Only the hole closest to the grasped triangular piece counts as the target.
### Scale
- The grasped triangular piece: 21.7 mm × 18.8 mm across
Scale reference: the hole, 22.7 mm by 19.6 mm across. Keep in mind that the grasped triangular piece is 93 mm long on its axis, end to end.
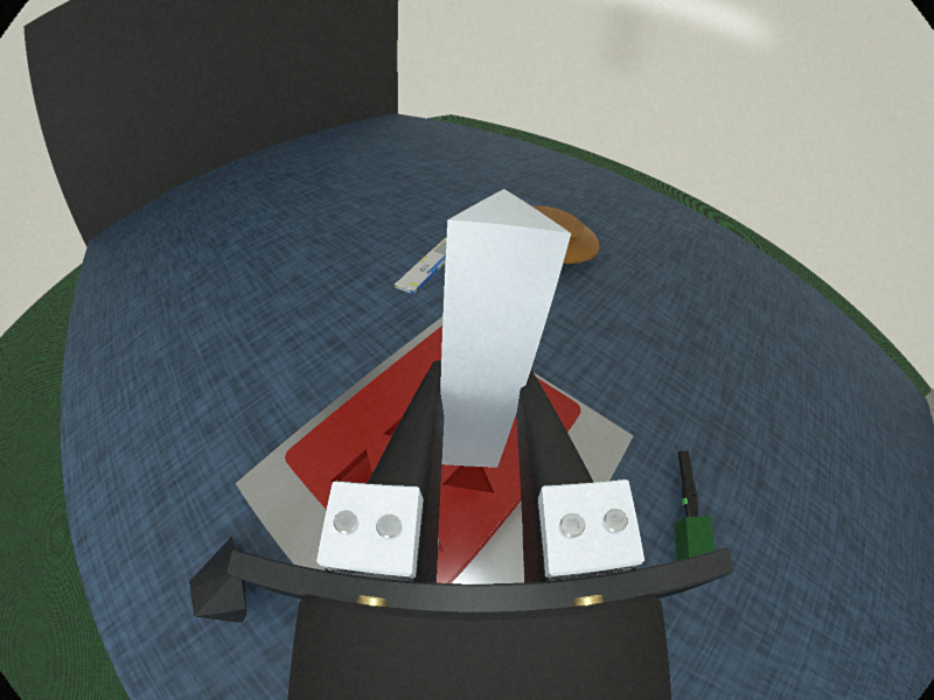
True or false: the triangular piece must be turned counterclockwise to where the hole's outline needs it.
False
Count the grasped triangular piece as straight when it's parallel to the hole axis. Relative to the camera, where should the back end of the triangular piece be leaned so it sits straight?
Toward the camera
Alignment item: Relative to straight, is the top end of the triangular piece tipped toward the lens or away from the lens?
The top end is tipped 2° away from the lens.
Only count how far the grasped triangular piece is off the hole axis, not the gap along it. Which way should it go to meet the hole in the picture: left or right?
Right
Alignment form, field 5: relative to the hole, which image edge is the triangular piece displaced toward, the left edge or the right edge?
Left edge
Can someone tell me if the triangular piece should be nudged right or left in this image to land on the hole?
It should be nudged right.
